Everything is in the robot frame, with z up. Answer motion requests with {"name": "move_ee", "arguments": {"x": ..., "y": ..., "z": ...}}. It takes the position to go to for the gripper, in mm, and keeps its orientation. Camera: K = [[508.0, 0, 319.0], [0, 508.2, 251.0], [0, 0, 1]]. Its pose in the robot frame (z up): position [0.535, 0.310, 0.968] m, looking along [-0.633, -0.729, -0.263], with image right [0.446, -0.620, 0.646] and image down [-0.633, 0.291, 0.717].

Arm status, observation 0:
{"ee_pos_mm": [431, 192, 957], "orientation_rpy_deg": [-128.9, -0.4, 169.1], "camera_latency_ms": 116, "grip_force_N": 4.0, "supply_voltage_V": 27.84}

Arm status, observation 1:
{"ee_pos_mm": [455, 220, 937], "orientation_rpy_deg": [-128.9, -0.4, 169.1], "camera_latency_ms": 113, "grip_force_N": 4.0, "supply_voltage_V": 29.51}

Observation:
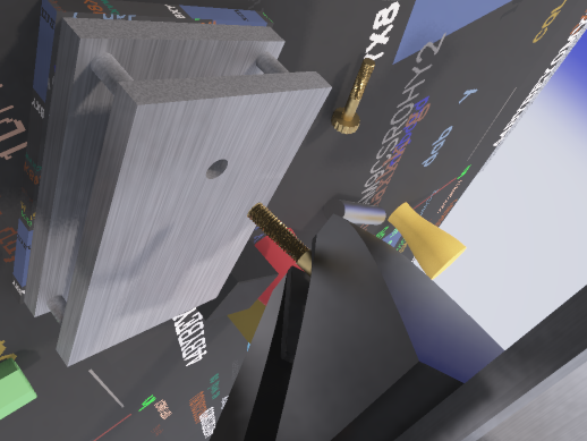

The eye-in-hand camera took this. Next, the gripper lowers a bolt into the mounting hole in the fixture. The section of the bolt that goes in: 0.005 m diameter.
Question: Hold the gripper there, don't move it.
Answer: {"name": "move_ee", "arguments": {"x": 455, "y": 220, "z": 937}}
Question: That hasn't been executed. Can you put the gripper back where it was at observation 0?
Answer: {"name": "move_ee", "arguments": {"x": 431, "y": 192, "z": 957}}
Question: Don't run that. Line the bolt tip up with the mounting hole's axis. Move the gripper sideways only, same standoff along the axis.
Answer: {"name": "move_ee", "arguments": {"x": 456, "y": 221, "z": 937}}
